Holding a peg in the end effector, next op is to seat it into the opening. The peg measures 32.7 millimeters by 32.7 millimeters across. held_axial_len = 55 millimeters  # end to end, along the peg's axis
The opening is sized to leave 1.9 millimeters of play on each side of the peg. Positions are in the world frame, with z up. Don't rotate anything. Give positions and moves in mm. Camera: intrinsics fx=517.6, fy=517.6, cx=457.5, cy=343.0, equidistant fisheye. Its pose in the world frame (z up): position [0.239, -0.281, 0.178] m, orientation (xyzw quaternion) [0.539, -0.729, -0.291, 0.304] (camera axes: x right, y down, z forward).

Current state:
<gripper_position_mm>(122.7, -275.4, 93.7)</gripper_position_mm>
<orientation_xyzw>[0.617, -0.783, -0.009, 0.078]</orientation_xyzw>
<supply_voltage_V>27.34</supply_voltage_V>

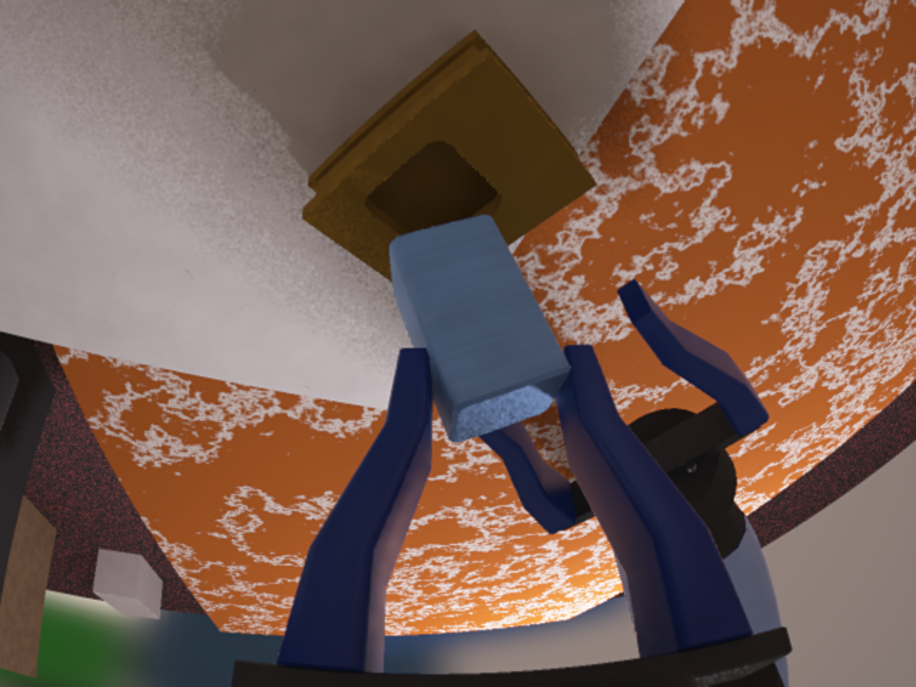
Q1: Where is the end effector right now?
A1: (122.7, -275.4, 93.7)
